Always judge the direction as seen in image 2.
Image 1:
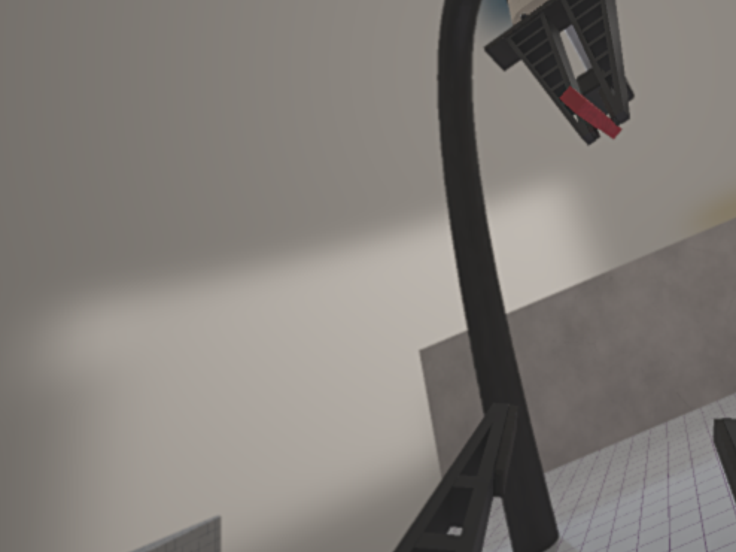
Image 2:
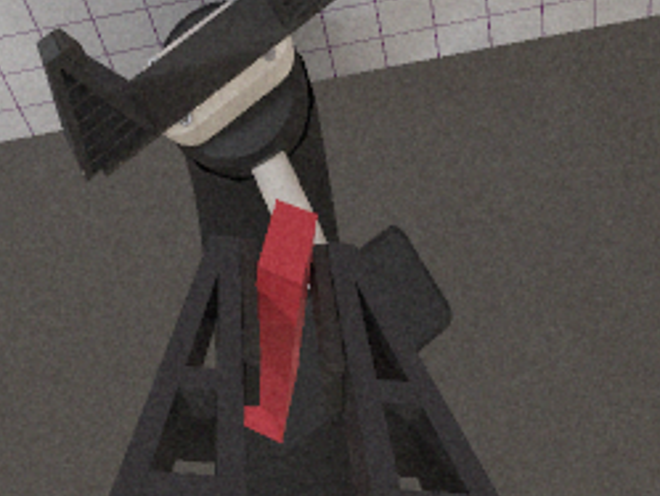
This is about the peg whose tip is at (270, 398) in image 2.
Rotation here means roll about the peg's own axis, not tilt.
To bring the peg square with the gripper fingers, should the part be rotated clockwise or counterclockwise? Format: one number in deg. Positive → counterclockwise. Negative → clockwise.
17
